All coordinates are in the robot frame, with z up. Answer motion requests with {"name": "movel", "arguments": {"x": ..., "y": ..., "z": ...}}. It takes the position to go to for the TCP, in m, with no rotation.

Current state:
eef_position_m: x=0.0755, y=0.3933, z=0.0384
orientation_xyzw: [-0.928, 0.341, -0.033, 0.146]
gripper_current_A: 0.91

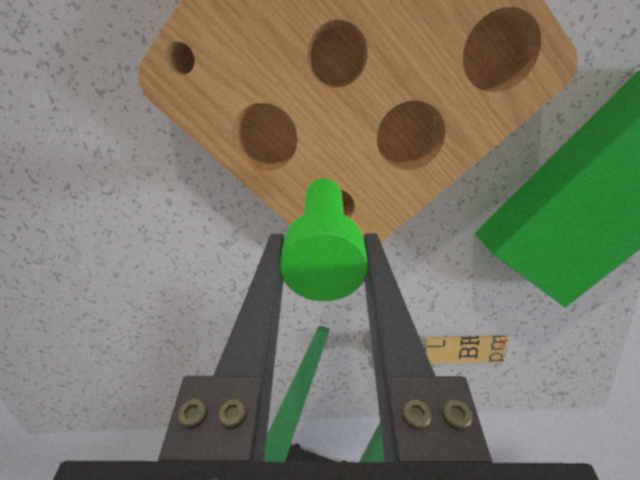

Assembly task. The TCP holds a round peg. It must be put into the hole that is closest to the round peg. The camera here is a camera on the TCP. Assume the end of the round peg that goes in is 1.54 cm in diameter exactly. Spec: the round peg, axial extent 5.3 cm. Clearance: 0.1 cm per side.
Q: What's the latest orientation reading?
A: [-0.928, 0.341, -0.033, 0.146]
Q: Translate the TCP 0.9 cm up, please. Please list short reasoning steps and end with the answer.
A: Now at x=0.0755, y=0.3933, z=0.0384
Move by x=0.0000, y=0.0000, z=0.0090
x: 0.0755 + 0.0000 = 0.0755
y: 0.3933 + 0.0000 = 0.3933
z: 0.0384 + 0.0090 = 0.0474
Answer: {"name": "movel", "arguments": {"x": 0.0755, "y": 0.3933, "z": 0.0474}}
